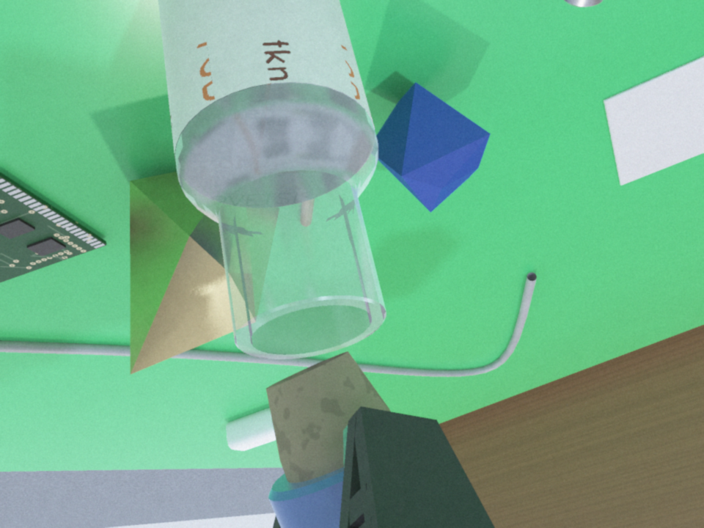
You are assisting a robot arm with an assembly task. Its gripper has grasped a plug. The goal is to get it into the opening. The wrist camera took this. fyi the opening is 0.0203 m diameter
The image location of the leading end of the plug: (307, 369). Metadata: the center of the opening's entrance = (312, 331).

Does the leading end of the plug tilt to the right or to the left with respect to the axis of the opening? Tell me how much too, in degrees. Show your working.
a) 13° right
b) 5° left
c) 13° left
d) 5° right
Leading end at (307, 369)
10 mm back along its center line: (332, 426)
If it were straight, that would be at (318, 430)
The difference has a component of 14.1 px to the right
At about 6.32 px/mm, that's 14.1 / 6.32 = 2.2 mm
Its rear end leans asin(2.2 / 10) = 13° that way, so its leading end points to the left
Answer: c

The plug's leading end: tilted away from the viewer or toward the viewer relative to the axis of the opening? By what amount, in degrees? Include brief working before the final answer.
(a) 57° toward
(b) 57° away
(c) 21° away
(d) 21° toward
If it were straight, the plug would be seen about 72° from end-on
It's seen about 93° from end-on
Its rear end leans 93 - 72 = 21° away from the viewer, so its leading end points toward the viewer
Answer: d

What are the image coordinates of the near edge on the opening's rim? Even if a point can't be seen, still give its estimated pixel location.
(308, 308)

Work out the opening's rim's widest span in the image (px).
123 px

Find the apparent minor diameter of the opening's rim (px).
44 px

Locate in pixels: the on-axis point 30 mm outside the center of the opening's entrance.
(348, 521)

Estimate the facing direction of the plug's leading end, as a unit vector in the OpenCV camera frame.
[-0.41, -0.91, 0.06]

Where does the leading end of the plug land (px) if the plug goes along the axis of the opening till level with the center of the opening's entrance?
(301, 336)
